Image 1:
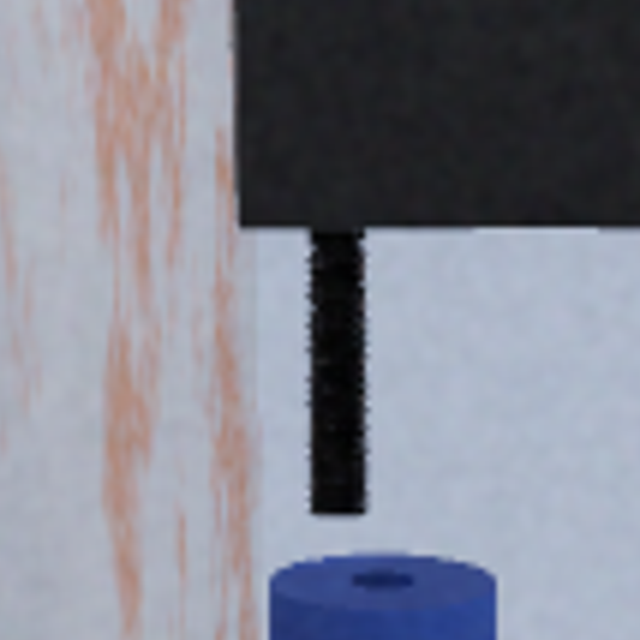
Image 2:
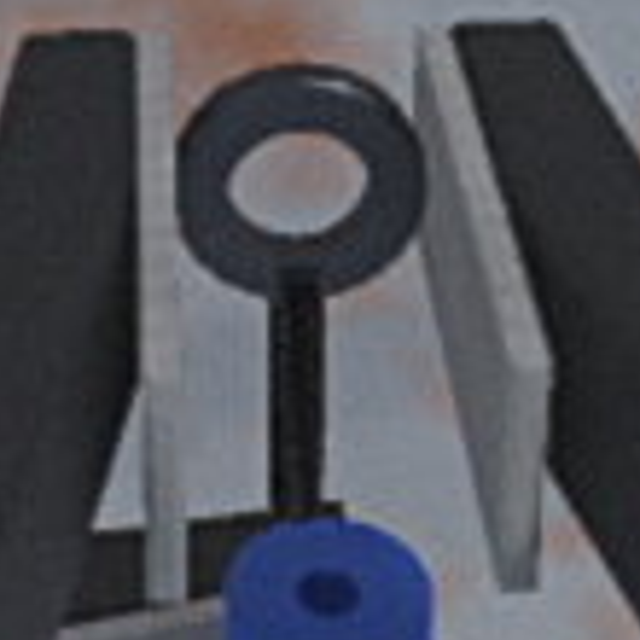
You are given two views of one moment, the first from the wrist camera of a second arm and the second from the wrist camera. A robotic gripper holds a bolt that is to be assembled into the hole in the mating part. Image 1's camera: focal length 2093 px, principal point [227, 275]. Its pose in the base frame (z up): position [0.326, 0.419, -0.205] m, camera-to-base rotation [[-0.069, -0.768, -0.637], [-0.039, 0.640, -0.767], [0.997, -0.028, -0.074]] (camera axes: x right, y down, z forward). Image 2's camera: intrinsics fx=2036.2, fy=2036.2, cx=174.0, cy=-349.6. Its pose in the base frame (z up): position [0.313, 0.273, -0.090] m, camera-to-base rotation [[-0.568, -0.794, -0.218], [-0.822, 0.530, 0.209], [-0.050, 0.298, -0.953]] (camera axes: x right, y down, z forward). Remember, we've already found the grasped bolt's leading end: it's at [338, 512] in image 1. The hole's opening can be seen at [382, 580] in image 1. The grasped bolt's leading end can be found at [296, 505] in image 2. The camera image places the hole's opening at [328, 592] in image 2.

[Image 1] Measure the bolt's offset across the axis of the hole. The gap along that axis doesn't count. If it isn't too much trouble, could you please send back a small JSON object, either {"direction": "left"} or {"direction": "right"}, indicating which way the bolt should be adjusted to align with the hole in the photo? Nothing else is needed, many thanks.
{"direction": "right"}
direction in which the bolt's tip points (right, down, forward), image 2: [0.01, 0.95, 0.32]
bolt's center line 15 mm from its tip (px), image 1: [337, 275]
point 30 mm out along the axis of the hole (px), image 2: [333, 223]
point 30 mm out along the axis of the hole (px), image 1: [380, 111]
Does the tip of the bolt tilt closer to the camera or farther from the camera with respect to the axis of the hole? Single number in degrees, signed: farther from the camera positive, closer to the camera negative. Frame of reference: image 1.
0
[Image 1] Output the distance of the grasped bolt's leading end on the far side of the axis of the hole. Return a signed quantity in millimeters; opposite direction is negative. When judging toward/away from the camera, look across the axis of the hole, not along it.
-2.3
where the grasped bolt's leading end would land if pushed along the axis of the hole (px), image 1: [339, 589]
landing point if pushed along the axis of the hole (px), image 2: [295, 562]
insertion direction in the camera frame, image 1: [0.01, 0.99, 0.10]
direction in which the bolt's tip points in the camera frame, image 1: [0.01, 0.99, 0.10]
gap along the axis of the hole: 4.9 mm
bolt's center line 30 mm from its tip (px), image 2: [298, 133]
